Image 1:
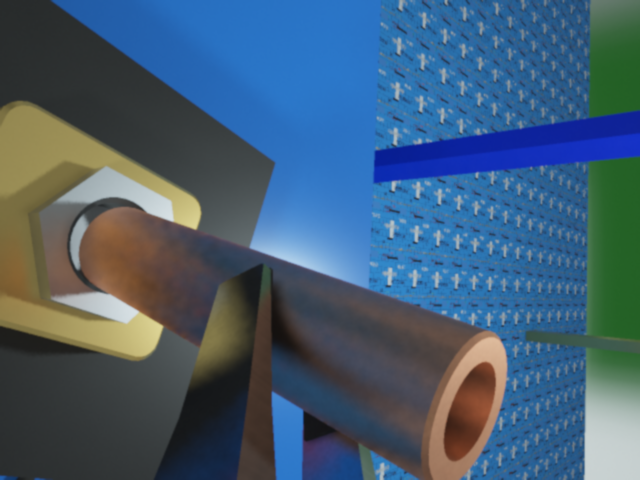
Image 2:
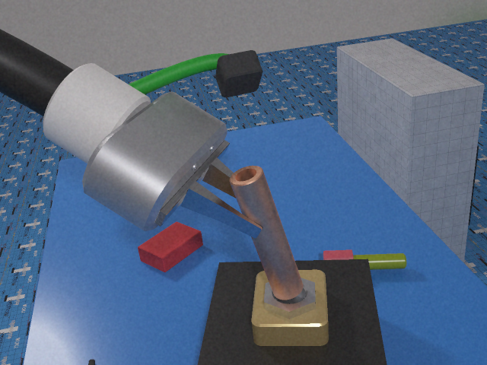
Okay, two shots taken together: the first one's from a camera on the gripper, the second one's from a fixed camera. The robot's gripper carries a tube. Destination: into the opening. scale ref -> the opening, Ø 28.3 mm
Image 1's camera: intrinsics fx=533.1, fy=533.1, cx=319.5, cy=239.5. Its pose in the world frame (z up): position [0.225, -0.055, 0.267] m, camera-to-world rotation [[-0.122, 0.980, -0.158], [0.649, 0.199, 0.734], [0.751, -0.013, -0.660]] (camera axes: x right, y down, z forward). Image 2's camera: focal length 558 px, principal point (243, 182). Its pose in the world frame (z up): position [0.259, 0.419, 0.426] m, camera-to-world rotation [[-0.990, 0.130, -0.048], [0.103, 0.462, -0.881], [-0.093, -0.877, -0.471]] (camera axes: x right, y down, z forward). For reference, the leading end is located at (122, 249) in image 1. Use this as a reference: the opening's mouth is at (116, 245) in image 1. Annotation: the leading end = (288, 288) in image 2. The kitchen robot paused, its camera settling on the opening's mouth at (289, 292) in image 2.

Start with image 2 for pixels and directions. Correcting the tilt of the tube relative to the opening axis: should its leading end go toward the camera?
yes

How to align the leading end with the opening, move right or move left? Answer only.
right

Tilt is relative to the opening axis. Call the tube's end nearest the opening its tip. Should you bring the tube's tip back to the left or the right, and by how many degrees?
The left, 12°

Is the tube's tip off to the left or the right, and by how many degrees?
The right, 12°
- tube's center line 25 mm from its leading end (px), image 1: (163, 268)
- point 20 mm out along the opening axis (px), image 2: (288, 274)
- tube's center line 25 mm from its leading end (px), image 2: (280, 267)
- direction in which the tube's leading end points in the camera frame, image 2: [0.31, 0.81, 0.49]
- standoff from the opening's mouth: 4 mm
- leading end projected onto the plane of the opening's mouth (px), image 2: (288, 292)
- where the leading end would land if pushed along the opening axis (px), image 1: (115, 249)
